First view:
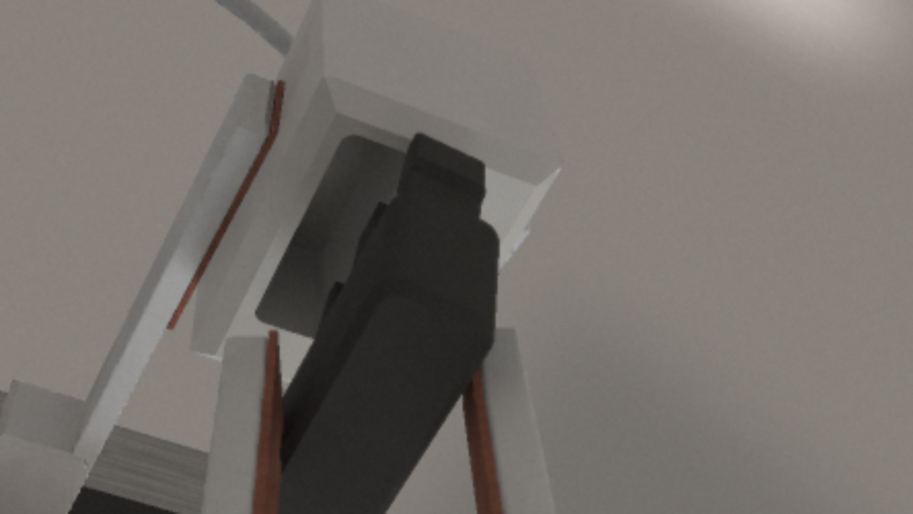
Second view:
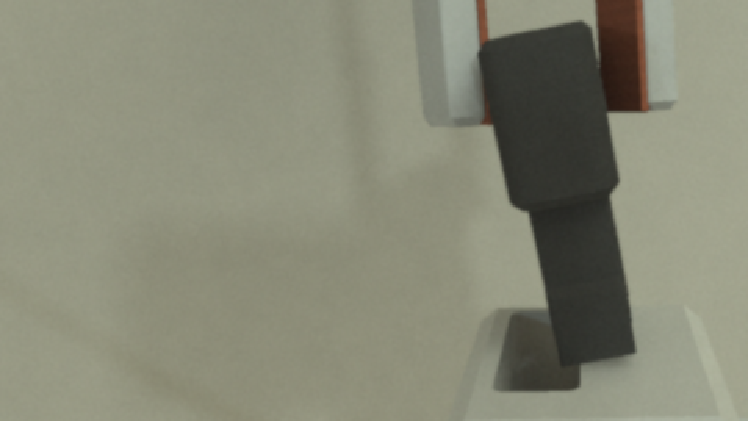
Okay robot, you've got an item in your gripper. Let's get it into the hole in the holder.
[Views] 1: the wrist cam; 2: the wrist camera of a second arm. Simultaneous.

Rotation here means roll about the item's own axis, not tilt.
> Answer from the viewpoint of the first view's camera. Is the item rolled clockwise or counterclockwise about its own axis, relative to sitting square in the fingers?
Clockwise

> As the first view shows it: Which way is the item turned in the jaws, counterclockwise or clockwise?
Clockwise
